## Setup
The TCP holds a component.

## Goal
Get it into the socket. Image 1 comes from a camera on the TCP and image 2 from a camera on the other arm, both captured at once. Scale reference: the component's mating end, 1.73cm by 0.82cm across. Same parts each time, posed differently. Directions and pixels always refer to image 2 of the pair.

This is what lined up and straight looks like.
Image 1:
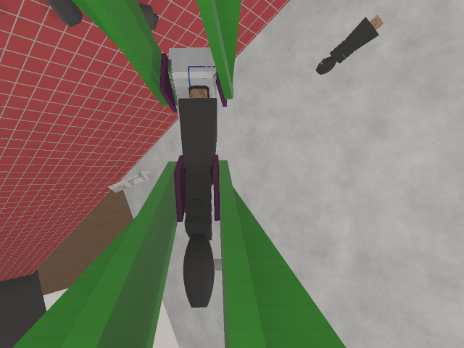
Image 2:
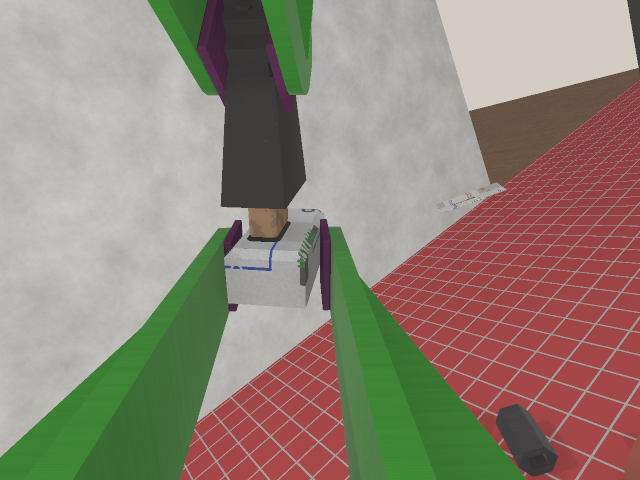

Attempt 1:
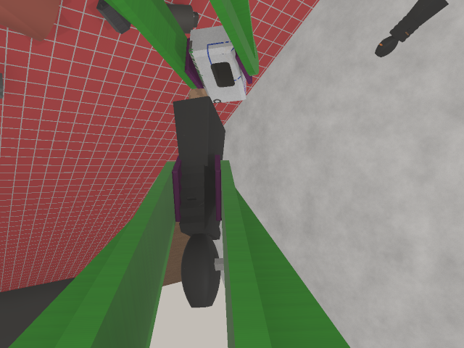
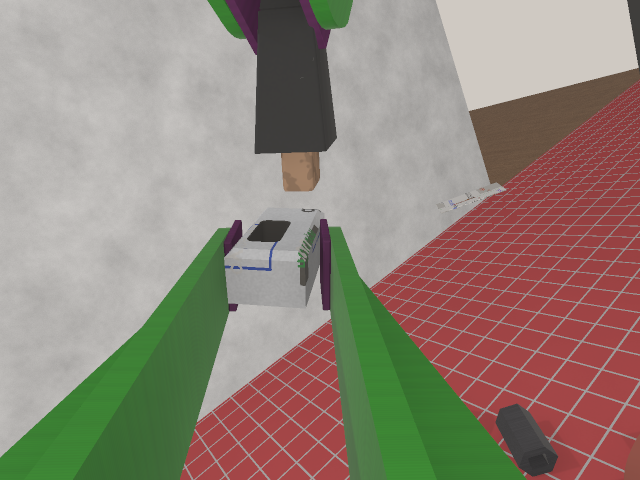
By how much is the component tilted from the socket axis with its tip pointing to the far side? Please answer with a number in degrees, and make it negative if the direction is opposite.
-3

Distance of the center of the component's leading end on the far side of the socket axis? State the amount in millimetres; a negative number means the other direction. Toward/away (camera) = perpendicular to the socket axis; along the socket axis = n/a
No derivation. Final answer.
-4.1
